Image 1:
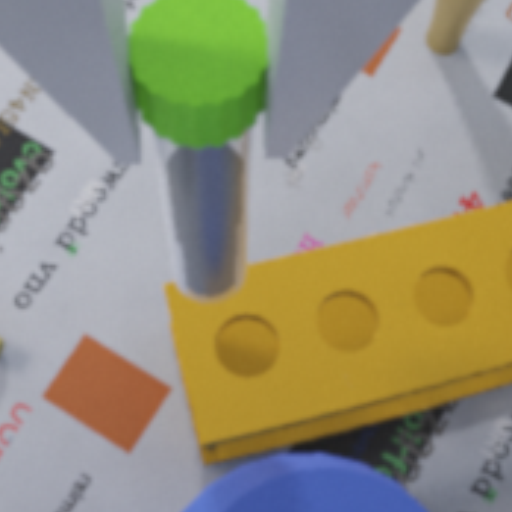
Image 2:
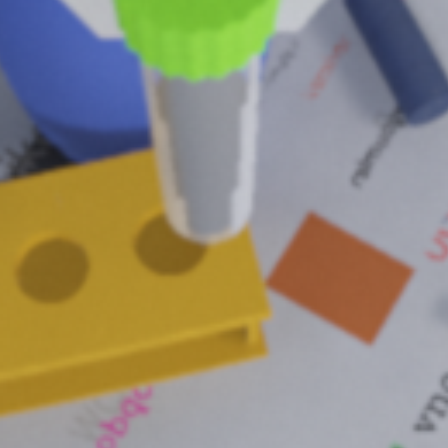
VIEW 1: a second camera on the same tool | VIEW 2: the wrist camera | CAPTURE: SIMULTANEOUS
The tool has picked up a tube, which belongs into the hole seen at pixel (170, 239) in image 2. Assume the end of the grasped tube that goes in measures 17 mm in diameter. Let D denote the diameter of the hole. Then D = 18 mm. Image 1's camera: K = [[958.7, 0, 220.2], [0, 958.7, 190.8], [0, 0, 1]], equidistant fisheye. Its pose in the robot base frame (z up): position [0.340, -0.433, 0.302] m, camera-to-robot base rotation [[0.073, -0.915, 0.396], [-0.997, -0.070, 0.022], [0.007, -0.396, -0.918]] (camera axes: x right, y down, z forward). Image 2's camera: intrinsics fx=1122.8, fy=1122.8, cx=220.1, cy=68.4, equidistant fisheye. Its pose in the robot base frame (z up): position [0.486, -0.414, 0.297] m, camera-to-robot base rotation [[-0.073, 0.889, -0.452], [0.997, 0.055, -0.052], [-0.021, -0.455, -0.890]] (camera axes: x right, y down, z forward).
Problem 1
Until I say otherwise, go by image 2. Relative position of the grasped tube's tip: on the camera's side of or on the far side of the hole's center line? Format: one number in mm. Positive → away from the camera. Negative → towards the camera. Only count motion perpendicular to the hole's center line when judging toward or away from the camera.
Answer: -8

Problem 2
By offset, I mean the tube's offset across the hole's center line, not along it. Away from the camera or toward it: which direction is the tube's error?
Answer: Toward the camera.

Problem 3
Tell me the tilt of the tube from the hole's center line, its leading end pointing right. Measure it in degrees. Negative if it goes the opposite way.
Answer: -1

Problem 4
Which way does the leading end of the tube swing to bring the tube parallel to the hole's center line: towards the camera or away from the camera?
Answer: Towards

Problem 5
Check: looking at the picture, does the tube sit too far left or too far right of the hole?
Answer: Too far right

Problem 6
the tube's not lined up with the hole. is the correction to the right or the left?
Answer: to the left

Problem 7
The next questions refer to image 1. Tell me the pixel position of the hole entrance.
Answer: (247,345)

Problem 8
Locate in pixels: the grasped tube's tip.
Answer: (209,270)

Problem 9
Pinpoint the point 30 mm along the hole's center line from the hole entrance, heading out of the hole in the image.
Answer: (251,315)

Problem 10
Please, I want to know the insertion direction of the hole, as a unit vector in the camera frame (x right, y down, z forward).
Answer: [-0.01, 0.40, 0.92]

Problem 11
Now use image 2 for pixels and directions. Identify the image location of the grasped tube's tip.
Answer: (208,202)

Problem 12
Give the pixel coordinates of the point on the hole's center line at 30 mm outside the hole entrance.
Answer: (161,194)

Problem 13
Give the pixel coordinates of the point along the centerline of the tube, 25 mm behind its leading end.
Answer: (205,157)

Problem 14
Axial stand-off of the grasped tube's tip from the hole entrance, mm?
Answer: Unclear from this far: probably 20 to 47 mm. A closer look would help.

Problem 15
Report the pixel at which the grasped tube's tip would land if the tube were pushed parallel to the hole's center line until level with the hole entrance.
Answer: (214,267)

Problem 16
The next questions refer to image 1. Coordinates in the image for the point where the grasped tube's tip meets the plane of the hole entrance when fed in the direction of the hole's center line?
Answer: (210,320)

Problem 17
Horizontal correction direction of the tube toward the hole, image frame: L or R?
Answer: R

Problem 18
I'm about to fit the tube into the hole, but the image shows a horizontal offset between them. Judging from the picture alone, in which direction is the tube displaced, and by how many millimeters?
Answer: Left, 10 mm.
